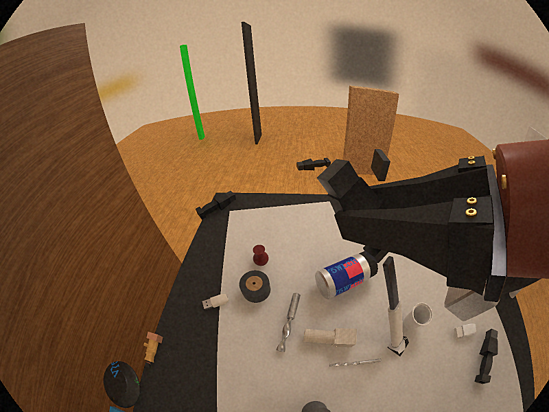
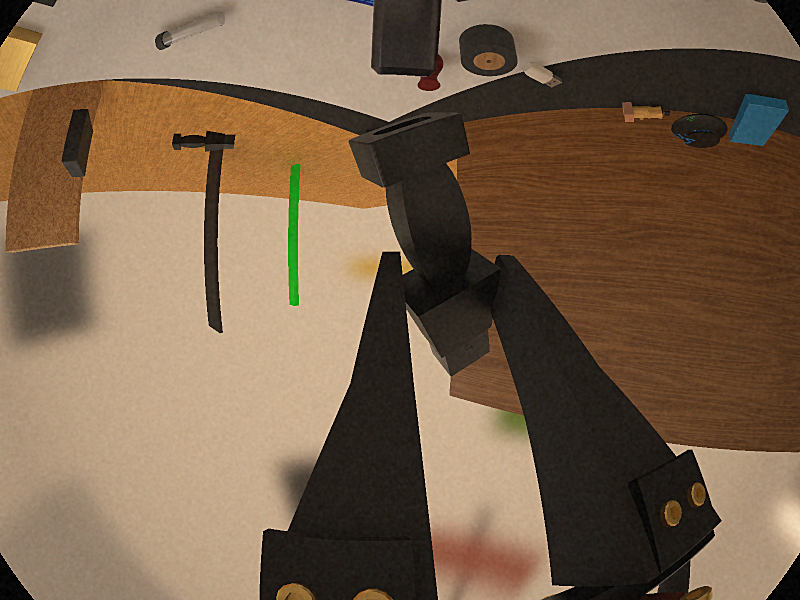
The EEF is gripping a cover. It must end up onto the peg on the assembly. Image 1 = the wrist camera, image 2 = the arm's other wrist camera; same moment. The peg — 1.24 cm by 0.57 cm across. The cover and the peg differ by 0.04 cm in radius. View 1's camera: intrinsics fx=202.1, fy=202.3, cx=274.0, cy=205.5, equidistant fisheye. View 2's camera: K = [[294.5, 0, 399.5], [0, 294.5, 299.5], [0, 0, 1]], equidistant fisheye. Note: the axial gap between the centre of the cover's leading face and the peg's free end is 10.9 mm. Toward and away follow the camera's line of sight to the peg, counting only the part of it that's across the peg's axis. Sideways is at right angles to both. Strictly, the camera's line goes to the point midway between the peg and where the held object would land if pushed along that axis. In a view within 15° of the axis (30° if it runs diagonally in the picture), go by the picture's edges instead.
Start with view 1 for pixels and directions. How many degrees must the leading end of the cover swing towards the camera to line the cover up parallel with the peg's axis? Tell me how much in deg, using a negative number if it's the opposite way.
+16

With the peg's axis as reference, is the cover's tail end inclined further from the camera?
No

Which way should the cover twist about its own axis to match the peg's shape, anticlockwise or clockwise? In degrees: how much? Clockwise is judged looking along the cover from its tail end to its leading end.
23° anticlockwise

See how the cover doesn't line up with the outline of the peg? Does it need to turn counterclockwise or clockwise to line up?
counterclockwise
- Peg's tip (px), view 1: (387, 259)
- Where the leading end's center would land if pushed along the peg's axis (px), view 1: (383, 259)
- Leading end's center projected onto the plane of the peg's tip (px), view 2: (405, 75)
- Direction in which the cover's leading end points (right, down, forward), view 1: [0.63, 0.68, 0.37]
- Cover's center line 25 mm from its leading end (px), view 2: (430, 222)

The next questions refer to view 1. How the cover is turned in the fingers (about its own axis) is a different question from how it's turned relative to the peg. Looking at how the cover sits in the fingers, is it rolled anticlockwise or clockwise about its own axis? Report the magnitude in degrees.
23° clockwise
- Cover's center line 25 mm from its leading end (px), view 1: (370, 229)
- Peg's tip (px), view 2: (403, 75)

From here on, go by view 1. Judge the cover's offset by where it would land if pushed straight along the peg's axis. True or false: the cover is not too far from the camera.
False
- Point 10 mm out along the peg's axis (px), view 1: (385, 250)
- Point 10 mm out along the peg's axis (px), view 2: (400, 122)
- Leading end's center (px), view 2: (402, 124)
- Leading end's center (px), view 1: (381, 249)

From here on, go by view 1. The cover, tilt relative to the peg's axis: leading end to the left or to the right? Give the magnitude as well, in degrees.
10° right

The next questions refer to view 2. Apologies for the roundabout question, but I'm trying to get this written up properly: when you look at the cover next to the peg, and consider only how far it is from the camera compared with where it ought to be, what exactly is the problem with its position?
It's too far from the camera

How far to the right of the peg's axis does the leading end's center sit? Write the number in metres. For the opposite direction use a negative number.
+0.0004

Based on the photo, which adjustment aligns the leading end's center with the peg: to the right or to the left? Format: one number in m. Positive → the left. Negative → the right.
+0.0004
